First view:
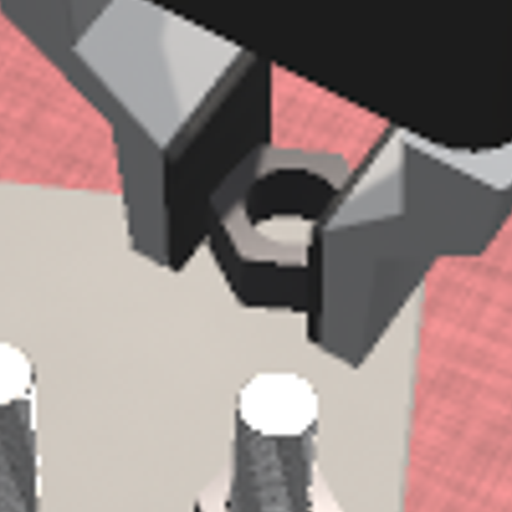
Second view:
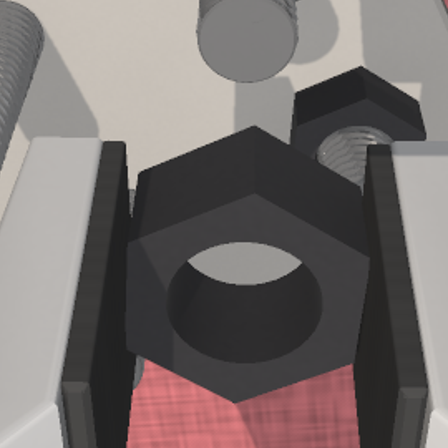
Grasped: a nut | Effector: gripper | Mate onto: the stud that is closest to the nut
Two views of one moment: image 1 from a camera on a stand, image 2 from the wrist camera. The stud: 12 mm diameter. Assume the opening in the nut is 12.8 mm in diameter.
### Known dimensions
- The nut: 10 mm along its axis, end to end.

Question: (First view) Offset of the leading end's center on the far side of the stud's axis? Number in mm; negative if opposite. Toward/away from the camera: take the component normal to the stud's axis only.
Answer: -1
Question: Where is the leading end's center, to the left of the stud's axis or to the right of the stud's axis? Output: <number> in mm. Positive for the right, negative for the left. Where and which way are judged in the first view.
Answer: 0
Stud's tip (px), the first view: (278,404)
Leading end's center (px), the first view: (288,254)
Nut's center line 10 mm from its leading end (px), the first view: (292,206)
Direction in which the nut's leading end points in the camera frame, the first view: [-0.03, 0.55, 0.83]
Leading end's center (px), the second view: (245,228)
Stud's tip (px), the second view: (246,40)
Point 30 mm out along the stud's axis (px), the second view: (245,190)
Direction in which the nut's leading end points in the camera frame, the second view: [0.03, -0.51, 0.86]
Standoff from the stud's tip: 35 mm
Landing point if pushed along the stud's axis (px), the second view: (246,46)
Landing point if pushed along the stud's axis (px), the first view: (275,407)
